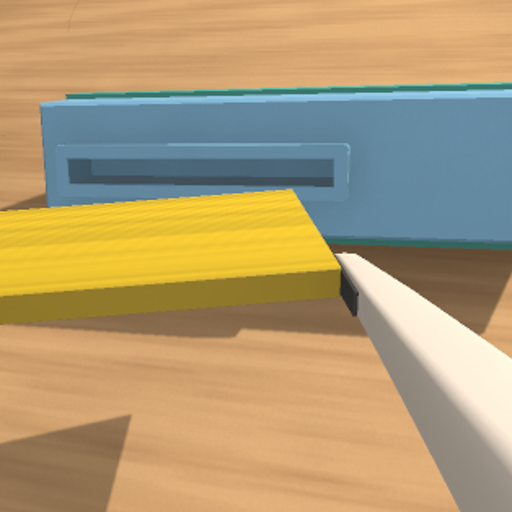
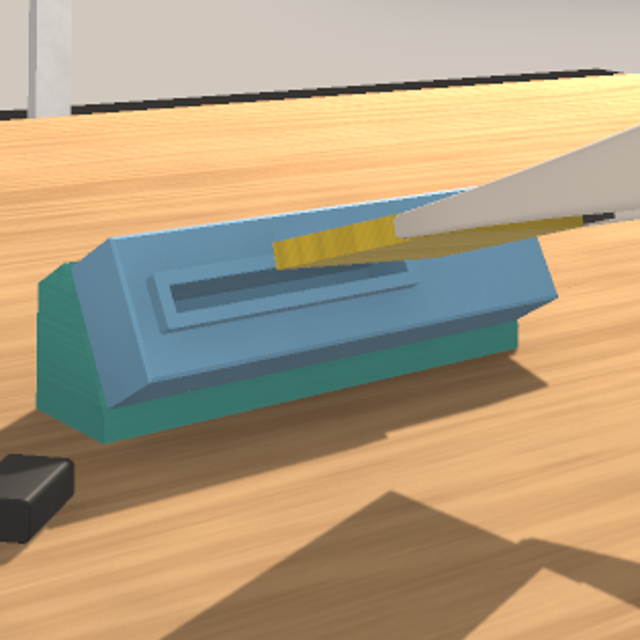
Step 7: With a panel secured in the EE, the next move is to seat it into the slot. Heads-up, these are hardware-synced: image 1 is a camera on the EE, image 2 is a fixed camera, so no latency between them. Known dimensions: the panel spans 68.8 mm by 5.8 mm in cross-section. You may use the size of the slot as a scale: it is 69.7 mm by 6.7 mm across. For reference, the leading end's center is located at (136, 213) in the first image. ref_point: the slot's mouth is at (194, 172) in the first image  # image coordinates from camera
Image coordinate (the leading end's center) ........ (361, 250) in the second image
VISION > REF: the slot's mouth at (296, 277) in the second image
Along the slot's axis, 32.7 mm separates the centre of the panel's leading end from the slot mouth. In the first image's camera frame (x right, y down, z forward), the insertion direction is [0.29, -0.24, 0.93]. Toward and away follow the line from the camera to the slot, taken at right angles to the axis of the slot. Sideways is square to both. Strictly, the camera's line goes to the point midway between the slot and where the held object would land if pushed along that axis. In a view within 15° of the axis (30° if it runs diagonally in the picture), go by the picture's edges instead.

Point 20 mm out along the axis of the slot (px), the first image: (171, 184)
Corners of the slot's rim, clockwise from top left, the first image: (67, 159), (333, 159), (332, 186), (68, 183)
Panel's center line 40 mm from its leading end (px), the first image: (143, 297)
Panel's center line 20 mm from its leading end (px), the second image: (436, 234)
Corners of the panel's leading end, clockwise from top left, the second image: (272, 242), (434, 234), (438, 257), (276, 270)
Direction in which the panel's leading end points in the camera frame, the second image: [-0.86, 0.24, 0.44]
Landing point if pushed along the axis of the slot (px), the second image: (286, 298)
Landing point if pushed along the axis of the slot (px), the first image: (177, 189)

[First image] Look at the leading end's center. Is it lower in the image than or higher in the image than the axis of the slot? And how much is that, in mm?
Lower, 1.9 mm

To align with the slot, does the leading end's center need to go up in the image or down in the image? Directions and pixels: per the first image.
Up

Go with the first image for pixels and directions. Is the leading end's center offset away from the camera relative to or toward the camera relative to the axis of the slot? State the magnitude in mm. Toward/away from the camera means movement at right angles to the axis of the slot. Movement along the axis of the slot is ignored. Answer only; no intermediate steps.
Away, 6.1 mm

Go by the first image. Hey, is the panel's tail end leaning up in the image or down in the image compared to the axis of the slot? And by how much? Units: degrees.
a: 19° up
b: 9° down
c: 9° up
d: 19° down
d

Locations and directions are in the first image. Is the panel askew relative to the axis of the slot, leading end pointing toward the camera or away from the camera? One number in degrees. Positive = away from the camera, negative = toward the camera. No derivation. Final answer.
13

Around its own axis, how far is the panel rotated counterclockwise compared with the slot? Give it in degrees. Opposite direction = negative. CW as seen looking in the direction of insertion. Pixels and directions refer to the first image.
0

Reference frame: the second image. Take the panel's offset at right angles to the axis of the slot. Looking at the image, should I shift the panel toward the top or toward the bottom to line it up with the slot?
Shift it toward the top of the image.

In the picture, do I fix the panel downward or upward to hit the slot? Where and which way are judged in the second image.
Fix it upward in the picture.
